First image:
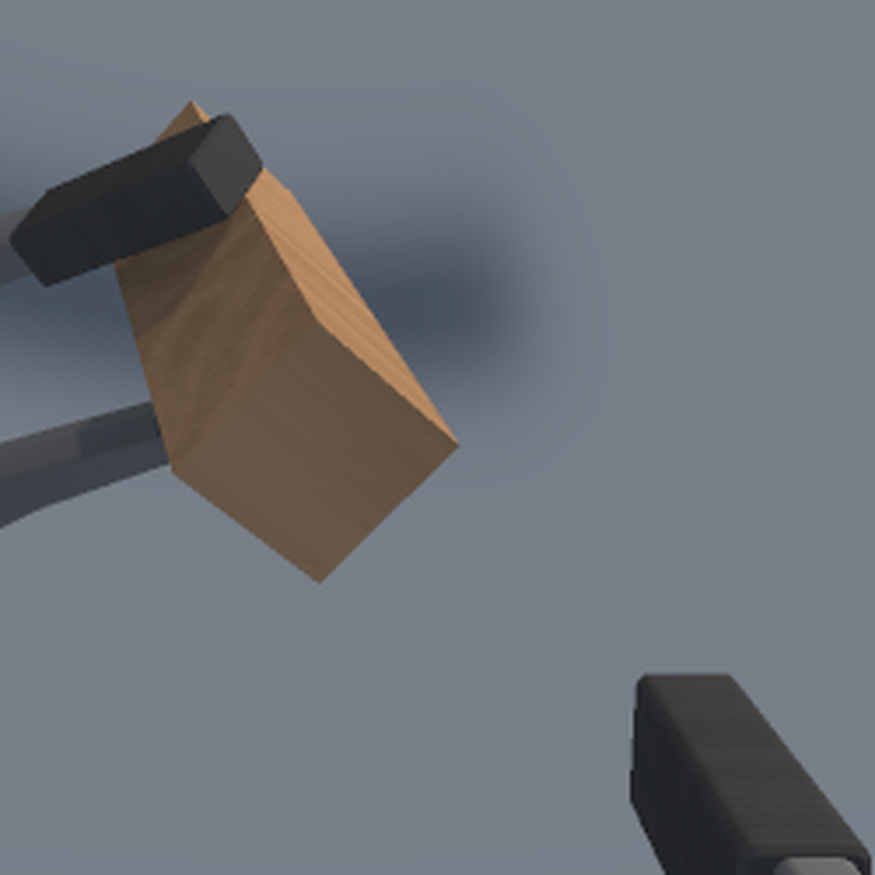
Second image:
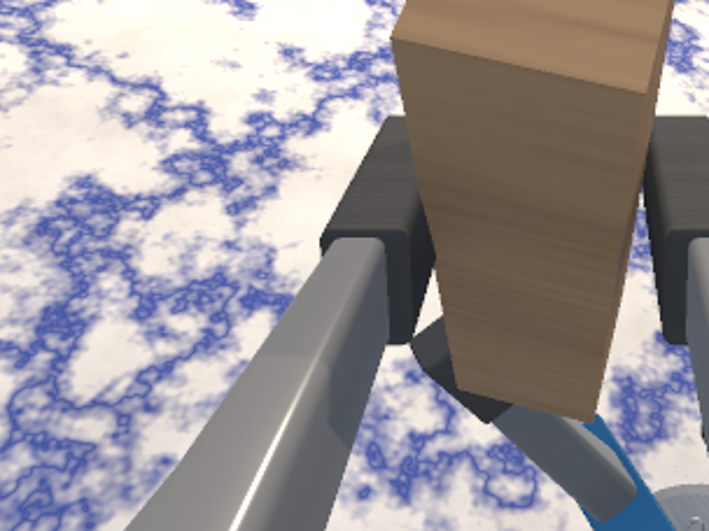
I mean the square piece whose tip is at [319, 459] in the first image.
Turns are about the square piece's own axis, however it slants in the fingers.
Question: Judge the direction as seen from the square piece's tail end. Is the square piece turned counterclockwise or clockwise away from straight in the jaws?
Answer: Clockwise
